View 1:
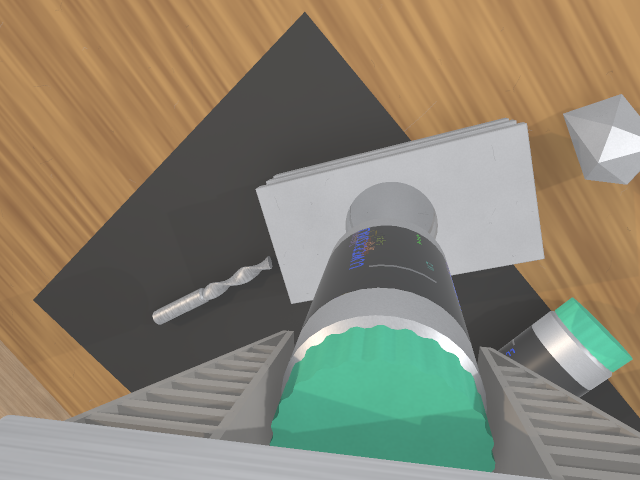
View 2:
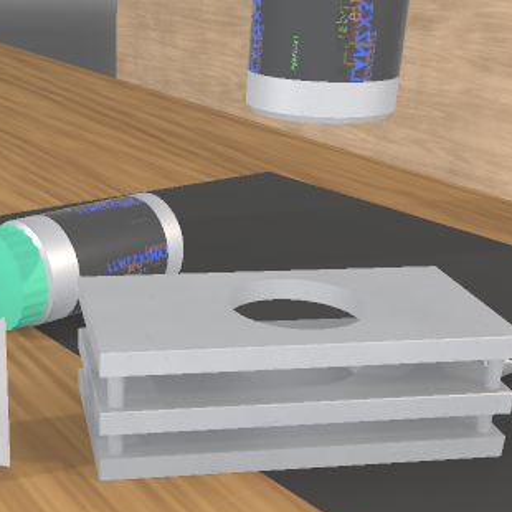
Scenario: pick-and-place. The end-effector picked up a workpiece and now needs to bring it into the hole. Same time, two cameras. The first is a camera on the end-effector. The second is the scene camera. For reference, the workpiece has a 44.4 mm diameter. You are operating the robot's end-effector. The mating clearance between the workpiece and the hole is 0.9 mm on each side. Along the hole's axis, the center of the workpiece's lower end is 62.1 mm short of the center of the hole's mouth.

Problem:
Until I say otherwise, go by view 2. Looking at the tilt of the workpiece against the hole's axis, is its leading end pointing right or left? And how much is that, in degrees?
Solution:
0°
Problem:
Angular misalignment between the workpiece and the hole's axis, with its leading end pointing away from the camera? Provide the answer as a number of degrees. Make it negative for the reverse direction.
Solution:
0
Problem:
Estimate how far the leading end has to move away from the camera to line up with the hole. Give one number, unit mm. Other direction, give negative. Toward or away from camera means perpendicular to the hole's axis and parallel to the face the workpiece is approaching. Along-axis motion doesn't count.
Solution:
0
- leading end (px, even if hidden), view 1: x=386, y=273
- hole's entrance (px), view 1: x=390, y=227
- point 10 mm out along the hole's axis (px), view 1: x=390, y=232
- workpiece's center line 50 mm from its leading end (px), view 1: x=383, y=345
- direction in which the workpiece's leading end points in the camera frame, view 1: [0.14, -0.32, 0.94]
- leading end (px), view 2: x=318, y=110
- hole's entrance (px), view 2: x=296, y=302
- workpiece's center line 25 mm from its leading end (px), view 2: x=327, y=22
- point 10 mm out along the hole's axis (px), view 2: x=299, y=274
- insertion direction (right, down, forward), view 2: [-0.02, 0.89, 0.45]
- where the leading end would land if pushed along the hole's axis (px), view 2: x=299, y=303
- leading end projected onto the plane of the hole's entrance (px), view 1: x=389, y=225
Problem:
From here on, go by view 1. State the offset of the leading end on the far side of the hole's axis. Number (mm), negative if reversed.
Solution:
-1
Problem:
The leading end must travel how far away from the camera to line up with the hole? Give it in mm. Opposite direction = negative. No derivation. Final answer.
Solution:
1
